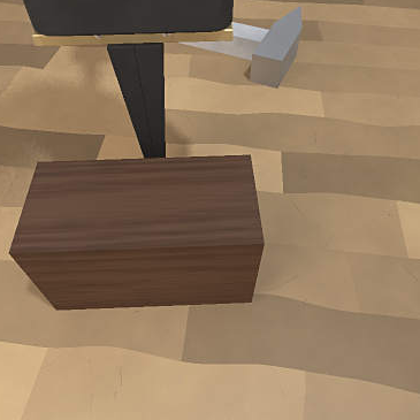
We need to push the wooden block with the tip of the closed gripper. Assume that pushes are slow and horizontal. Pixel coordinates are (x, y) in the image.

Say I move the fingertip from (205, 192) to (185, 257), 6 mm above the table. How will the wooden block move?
It slides, and turns clockwise by about 20° (seen from above).
